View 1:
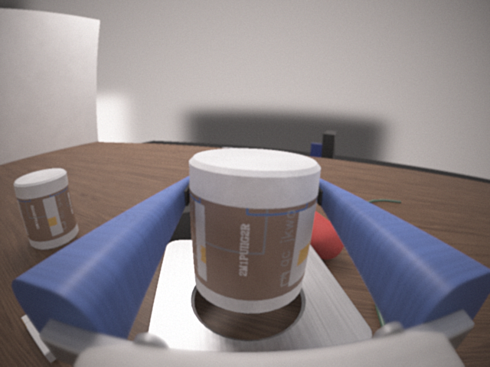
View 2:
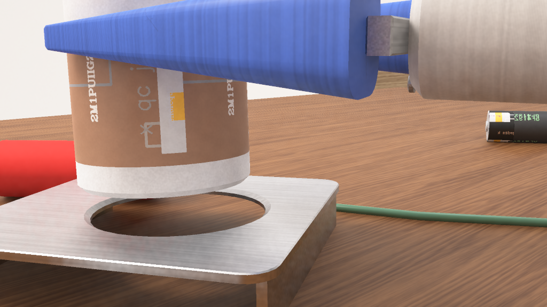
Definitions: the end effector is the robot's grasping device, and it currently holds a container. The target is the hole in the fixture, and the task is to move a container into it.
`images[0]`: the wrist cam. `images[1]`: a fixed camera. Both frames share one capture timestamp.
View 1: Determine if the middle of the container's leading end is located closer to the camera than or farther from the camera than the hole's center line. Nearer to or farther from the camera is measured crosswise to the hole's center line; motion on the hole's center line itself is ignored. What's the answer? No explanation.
Farther
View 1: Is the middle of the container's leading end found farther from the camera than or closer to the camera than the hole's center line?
Farther
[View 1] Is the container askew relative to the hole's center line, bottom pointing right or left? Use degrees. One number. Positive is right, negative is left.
-1
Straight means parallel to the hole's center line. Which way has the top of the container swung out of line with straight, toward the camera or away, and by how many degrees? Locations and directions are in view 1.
Away from the camera, 2°
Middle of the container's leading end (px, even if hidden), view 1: (248, 277)
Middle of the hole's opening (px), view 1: (248, 295)
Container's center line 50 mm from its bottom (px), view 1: (253, 194)
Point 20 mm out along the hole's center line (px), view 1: (249, 268)
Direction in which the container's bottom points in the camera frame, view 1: [-0.04, 0.96, 0.27]
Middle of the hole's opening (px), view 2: (179, 207)
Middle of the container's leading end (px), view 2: (166, 181)
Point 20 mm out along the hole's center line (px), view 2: (177, 153)
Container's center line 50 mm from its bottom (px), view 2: (158, 41)
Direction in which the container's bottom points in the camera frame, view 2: [0.03, 0.99, 0.14]
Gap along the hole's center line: 9.3 mm
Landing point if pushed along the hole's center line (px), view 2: (167, 206)
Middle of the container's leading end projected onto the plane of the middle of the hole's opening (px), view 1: (248, 289)
